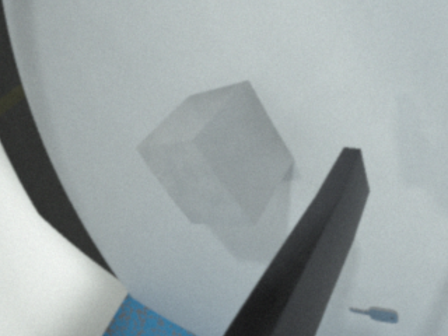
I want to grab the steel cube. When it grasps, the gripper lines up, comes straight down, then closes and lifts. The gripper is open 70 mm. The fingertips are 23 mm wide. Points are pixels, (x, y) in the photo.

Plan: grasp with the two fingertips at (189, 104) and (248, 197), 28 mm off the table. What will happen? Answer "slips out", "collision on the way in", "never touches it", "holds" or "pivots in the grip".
holds
